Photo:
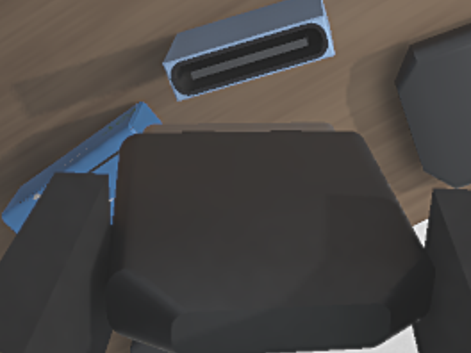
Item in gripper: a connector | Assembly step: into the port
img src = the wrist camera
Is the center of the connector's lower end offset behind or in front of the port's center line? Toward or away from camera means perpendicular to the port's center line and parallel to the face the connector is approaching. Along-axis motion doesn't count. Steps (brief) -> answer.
Tip at [240, 137], port at [248, 60]
Gap along the axis ≈ 39.0 mm
Pushed straight in, it lands at [250, 65]
Its miss has a component of 4.8 px away from the viewer
Scale that way ≈ 4.75 px/mm
Offset = 4.8 / 4.75 = 1.0 mm
=> Behind
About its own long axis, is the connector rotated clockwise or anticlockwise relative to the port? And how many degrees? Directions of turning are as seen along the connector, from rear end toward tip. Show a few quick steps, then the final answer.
Across its tip, its midline runs from [142, 139] to [334, 136]
Matched to the port, that would run from [149, 168] to [331, 106]
So it's rolled about 20° clockwise
=> Clockwise, 20°
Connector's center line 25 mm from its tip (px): [257, 214]
